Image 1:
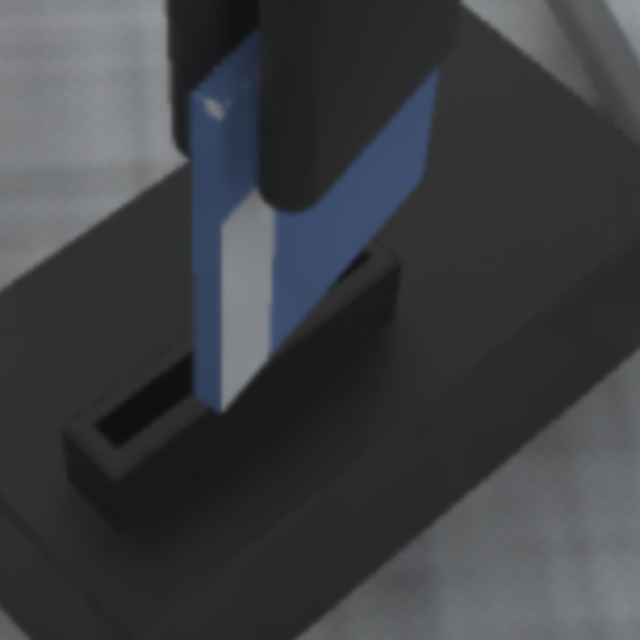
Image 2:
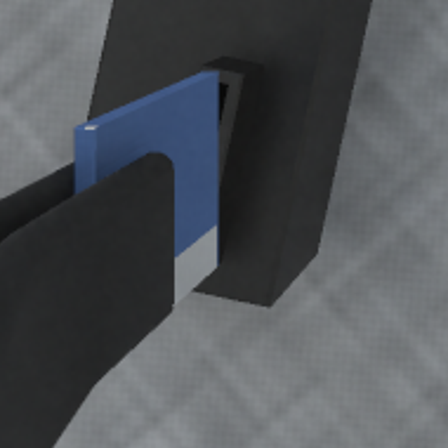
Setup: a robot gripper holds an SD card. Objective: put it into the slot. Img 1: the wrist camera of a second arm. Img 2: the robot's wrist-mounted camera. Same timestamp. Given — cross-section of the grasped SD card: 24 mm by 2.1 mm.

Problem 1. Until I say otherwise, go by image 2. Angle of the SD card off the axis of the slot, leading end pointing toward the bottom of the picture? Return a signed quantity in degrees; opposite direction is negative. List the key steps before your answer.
Leading end at [210, 168]
10 mm back along its center line: [177, 190]
If it were straight, that would be at [177, 190]
The difference has a component of 0.0 px toward the bottom of the picture
At about 8.71 px/mm, that's 0.0 / 8.71 = 0.0 mm
Its rear end leans asin(0.0 / 10) = 0° that way
Answer: 0

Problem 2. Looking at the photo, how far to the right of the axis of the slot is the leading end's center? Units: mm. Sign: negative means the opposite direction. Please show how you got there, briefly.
Leading end at [210, 168], slot at [198, 174]
Gap along the axis ≈ 7.7 mm
Pushed straight in, it lands at [232, 153]
Its miss has a component of 34.0 px to the right
Scale that way ≈ 7.66 px/mm
Offset = 34.0 / 7.66 = 4.4 mm
Answer: 4.4

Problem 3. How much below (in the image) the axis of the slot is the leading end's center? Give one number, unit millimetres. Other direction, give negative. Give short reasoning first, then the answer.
Leading end at [210, 168], slot at [198, 174]
Gap along the axis ≈ 7.7 mm
Pushed straight in, it lands at [232, 153]
Its miss has a component of 20.6 px toward the top of the picture
Scale that way ≈ 7.67 px/mm
Offset = 20.6 / 7.67 = 2.7 mm
Answer: -2.7

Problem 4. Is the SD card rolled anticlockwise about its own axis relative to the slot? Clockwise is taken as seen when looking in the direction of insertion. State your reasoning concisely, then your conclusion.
Across its leading end, its midline runs from [209, 266] to [210, 71]
Matched to the slot, that would run from [189, 263] to [230, 73]
So it's rolled about 12° anticlockwise
Answer: Yes
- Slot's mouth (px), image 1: [236, 338]
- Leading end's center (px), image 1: [313, 285]
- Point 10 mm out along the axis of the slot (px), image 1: [238, 260]
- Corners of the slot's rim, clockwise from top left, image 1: [92, 424], [348, 234], [372, 256], [116, 450]
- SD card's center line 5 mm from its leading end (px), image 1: [316, 243]
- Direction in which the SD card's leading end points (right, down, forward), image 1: [-0.04, 0.56, 0.83]
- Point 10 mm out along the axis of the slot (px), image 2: [166, 195]
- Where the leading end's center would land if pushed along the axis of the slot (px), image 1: [309, 343]

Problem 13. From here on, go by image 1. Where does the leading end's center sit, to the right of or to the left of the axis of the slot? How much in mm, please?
Right, 5.2 mm

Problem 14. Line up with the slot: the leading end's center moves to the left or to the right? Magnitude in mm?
Left, 5.2 mm
